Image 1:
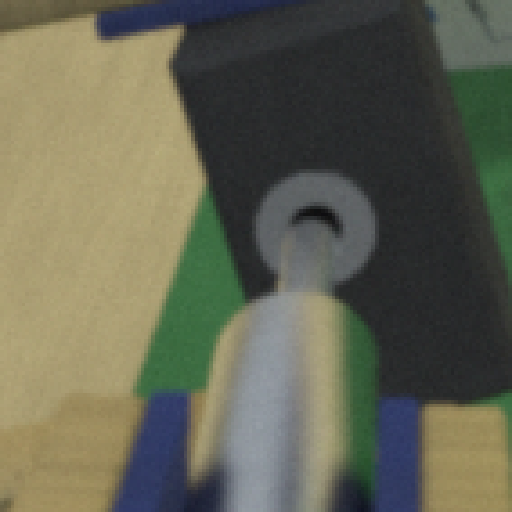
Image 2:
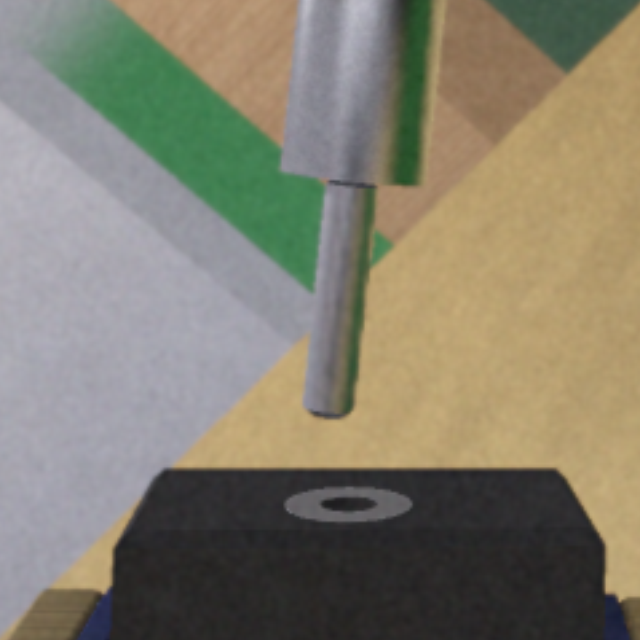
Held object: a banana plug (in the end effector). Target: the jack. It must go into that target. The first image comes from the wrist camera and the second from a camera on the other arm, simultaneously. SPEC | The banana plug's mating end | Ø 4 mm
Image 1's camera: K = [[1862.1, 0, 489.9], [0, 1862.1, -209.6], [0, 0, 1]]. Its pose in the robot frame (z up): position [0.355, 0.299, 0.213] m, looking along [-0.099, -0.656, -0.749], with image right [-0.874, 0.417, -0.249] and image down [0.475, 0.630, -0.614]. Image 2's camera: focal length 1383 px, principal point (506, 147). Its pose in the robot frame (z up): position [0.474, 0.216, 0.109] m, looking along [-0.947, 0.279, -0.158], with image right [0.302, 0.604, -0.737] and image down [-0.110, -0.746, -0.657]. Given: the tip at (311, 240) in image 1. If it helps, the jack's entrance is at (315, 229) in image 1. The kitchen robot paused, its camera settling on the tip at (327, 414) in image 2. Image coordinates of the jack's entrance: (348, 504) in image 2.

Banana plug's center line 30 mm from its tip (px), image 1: (284, 471)
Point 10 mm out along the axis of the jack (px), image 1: (308, 280)
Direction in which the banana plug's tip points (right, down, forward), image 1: [-0.04, -0.23, 0.97]
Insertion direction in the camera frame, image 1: [-0.04, -0.15, 0.99]
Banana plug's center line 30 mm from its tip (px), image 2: (370, 17)
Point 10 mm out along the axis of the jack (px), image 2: (351, 371)
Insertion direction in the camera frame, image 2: [-0.02, 1.00, 0.01]
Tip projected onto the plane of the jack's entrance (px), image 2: (325, 502)
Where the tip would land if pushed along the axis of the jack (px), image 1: (315, 208)
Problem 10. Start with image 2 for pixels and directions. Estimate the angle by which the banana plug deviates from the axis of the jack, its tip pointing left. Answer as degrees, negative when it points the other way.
+5
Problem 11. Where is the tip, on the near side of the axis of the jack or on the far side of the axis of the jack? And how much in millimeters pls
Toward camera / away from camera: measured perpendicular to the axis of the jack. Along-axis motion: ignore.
Far side, 0.5 mm
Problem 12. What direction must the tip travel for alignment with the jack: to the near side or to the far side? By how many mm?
Near side, 0.5 mm
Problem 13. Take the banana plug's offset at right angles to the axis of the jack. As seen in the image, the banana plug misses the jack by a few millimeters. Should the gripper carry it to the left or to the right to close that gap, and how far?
To the right, 1.7 mm
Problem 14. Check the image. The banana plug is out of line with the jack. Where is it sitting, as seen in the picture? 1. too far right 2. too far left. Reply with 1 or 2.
2
